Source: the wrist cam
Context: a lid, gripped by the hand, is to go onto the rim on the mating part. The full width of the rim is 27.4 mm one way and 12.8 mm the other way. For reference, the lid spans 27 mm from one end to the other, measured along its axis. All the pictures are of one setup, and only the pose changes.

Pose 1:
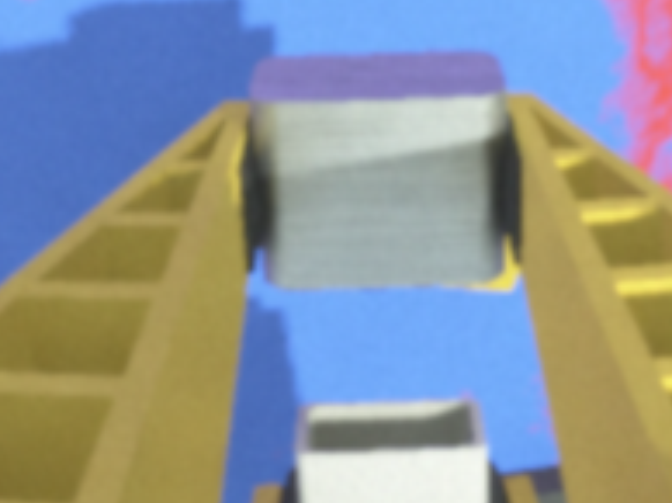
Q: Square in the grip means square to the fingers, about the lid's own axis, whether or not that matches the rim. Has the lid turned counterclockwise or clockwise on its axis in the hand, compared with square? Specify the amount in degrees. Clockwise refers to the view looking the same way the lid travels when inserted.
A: 0 degrees
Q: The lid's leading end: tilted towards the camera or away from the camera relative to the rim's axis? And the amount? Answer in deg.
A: 0 degrees

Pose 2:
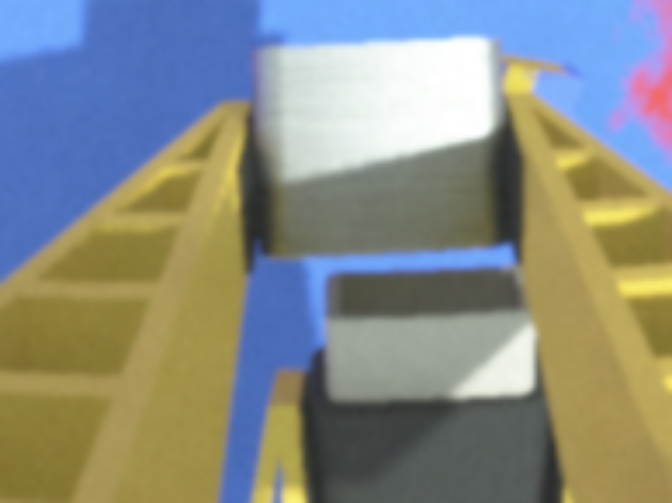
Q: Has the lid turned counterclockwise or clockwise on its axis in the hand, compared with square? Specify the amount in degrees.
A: counterclockwise, 3 degrees
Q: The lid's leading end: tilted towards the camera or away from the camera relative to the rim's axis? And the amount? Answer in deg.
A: towards, 20 degrees

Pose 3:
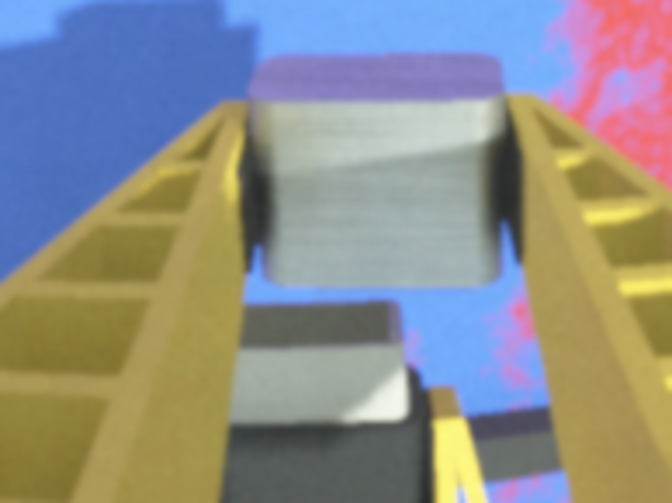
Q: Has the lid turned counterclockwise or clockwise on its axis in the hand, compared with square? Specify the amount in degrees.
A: clockwise, 4 degrees
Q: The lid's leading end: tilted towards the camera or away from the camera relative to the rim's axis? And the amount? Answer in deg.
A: 0 degrees

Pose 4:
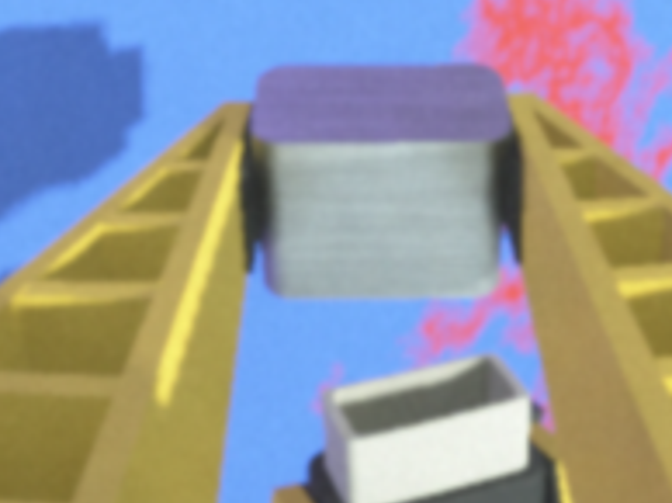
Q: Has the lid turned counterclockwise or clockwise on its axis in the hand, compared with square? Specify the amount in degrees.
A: 0 degrees
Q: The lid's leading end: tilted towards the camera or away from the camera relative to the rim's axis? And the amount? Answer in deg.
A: away, 12 degrees

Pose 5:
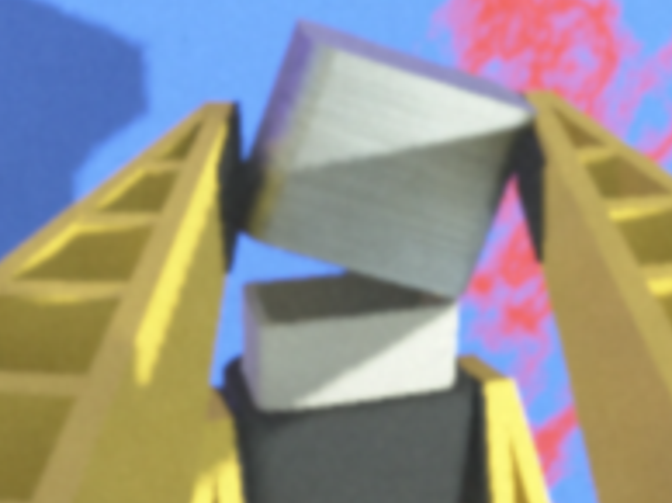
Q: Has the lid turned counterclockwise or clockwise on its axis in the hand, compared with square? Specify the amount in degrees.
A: counterclockwise, 10 degrees
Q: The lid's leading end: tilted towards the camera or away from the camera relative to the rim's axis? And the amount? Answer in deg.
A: towards, 8 degrees

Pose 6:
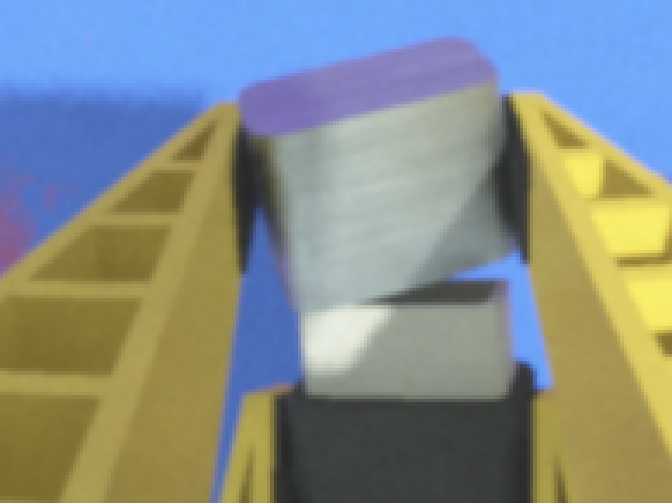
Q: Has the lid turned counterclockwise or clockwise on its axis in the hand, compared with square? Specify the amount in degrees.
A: counterclockwise, 15 degrees
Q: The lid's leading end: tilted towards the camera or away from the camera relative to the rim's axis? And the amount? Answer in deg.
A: away, 18 degrees

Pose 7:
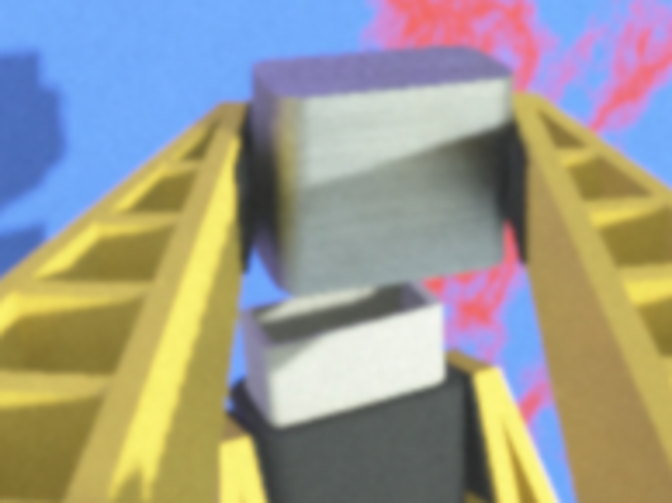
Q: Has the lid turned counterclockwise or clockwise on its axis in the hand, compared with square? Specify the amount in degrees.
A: counterclockwise, 19 degrees
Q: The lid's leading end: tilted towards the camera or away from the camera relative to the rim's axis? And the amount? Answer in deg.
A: towards, 1 degree

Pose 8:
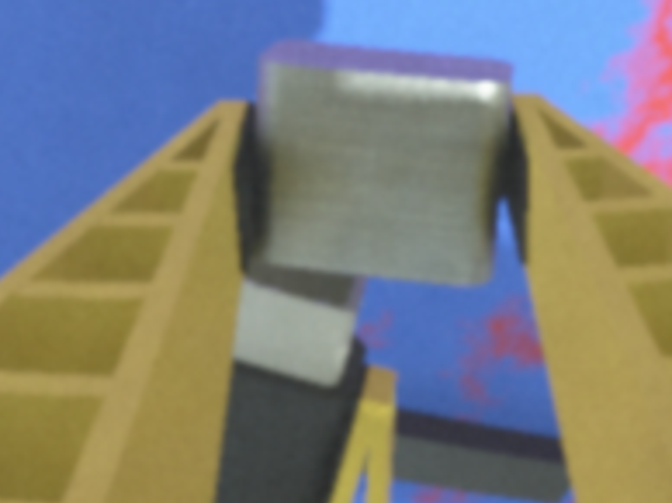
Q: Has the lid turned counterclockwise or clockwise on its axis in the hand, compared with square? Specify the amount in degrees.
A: clockwise, 8 degrees
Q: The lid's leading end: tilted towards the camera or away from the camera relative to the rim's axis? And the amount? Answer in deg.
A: towards, 10 degrees
